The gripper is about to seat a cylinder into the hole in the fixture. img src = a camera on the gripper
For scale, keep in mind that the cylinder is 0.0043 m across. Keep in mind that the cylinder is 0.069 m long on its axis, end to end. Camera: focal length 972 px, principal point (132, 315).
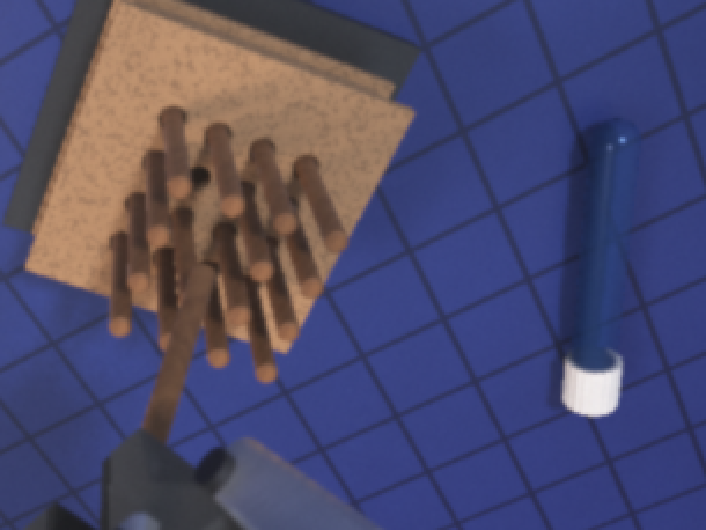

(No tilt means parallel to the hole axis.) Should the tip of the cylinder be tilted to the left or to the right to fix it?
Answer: The tip should be tilted to the left.

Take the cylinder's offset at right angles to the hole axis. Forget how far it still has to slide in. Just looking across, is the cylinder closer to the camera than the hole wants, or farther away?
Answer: closer

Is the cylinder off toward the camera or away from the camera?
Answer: toward the camera

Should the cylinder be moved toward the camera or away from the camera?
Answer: away from the camera

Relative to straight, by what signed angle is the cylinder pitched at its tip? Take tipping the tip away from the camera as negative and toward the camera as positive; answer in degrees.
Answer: +10°

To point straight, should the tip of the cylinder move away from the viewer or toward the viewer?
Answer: away

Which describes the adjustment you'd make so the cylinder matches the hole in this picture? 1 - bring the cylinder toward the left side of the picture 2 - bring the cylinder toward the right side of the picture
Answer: 2

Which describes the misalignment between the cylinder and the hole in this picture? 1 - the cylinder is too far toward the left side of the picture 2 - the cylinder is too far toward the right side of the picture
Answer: 1

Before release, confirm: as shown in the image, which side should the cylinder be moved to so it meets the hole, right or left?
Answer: Right
